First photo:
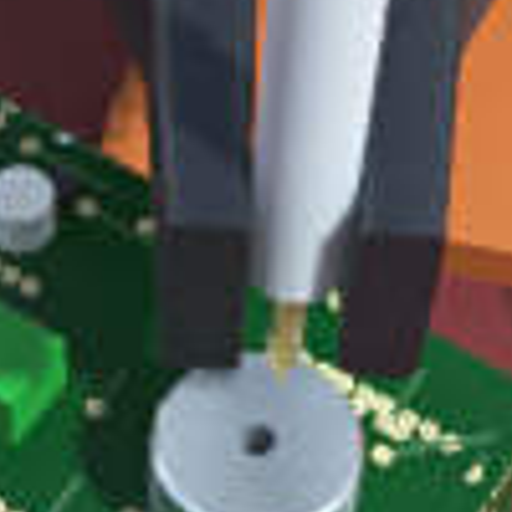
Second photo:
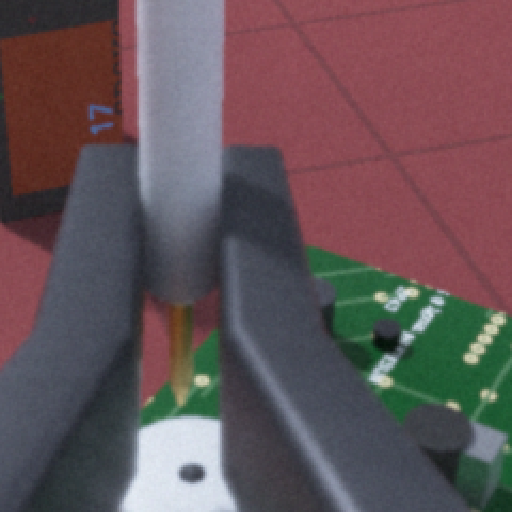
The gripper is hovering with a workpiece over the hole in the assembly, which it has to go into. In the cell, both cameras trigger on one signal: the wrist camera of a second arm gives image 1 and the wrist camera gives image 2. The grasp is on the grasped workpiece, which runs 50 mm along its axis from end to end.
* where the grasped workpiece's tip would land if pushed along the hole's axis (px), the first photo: (272, 442)
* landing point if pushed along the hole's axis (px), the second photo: (180, 472)
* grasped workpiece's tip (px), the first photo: (280, 380)
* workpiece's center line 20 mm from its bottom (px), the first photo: (301, 207)
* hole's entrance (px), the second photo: (192, 473)
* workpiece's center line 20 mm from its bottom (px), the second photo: (180, 221)
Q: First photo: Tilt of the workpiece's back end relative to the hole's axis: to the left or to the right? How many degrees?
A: 0°
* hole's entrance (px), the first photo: (258, 439)
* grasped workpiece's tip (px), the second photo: (180, 404)
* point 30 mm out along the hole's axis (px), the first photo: (285, 189)
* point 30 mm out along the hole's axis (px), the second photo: (193, 207)
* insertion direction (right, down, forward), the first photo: [0.01, 0.51, 0.86]
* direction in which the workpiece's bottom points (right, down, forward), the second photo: [0.01, 0.81, 0.58]
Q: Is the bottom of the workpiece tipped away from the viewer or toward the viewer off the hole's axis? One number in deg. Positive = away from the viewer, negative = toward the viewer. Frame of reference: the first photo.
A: 0
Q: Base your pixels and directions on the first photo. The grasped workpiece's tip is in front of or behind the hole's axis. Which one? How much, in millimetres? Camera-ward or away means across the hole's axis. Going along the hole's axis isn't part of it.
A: 0 mm
